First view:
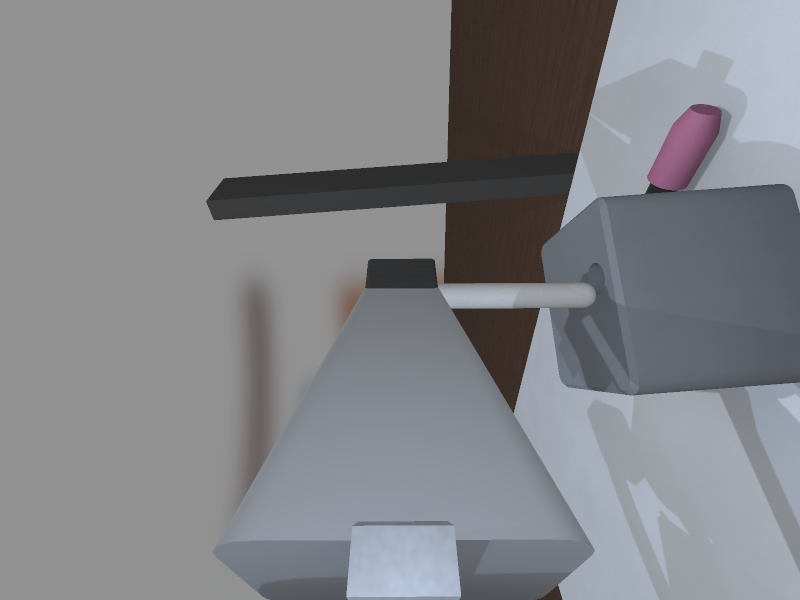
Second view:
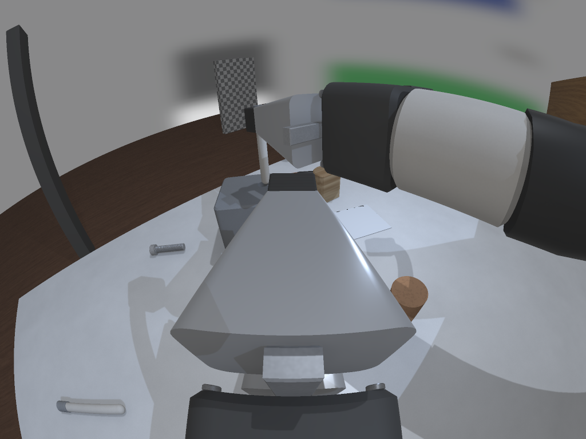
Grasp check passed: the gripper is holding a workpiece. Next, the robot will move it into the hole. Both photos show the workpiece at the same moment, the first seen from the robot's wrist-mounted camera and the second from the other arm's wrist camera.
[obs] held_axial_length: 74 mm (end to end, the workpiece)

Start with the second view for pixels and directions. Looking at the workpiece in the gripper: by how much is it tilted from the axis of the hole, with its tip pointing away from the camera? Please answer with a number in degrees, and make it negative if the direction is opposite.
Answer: -4
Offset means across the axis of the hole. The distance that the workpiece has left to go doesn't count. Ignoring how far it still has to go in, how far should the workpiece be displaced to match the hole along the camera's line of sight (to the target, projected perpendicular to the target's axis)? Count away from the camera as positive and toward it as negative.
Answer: +6.2 mm
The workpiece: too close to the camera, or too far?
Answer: Too close
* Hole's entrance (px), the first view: x=595, y=278
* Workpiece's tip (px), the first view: x=594, y=295
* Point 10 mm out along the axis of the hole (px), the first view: x=566, y=281
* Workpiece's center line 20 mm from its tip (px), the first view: x=532, y=295
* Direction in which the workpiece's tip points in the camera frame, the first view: [1.00, -0.01, 0.00]
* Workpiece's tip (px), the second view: x=266, y=183
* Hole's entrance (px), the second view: x=262, y=184
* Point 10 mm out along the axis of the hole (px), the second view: x=261, y=174
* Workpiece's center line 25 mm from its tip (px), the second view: x=263, y=158
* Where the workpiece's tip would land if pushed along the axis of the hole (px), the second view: x=266, y=186
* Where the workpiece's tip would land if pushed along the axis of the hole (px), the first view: x=604, y=294
